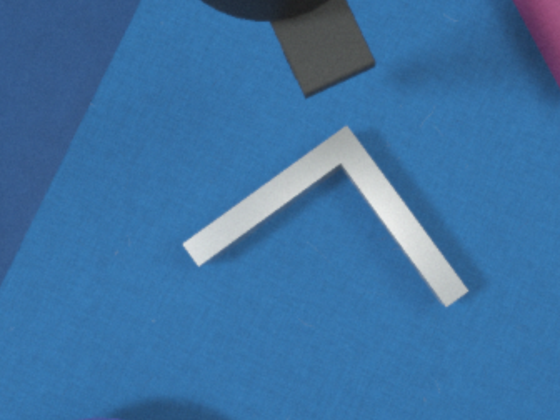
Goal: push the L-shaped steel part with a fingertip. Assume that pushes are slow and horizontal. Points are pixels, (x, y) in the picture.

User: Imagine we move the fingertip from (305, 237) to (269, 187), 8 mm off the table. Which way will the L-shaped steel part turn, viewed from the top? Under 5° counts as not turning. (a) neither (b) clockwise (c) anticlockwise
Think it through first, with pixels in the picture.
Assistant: In the picture, it goes mostly up.
The center of mass is at (335, 211).
The push's line passes left of the center of mass.
Pushing up, left of the center of mass, turns it clockwise.
Answer: b
